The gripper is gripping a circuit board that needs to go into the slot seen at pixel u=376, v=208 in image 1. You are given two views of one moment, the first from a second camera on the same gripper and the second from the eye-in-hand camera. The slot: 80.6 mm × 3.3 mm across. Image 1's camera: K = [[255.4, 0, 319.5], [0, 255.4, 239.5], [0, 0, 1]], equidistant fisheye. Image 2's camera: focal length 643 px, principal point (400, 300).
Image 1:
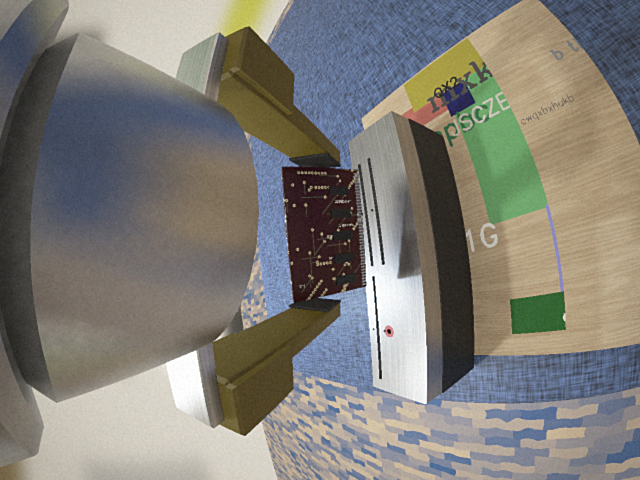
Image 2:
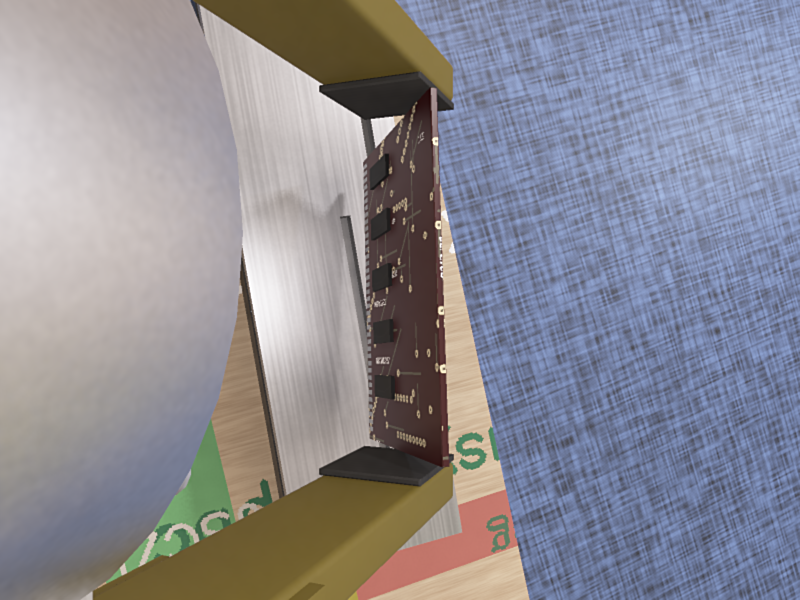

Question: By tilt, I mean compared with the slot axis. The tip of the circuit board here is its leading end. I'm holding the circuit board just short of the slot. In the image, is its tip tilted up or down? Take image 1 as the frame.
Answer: Up

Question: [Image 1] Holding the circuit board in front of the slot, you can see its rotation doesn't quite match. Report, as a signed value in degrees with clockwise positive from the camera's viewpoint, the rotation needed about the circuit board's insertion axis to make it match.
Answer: -10 degrees

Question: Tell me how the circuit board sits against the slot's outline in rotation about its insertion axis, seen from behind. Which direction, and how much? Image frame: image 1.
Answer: Clockwise, 10 degrees

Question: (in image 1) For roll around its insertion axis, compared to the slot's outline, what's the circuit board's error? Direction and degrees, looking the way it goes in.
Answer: Clockwise 10°

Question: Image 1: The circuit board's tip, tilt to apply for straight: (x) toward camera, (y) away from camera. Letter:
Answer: y

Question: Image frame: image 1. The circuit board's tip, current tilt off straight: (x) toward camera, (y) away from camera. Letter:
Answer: x

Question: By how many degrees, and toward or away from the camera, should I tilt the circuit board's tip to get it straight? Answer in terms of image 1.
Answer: 3 degrees, away from the camera.

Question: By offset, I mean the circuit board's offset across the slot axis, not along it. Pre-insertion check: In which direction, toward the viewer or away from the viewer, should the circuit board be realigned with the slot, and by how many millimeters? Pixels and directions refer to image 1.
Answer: Away from the viewer, 5 mm

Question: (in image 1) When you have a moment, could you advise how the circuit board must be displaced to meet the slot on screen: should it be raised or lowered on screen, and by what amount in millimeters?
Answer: Raised, 14 mm
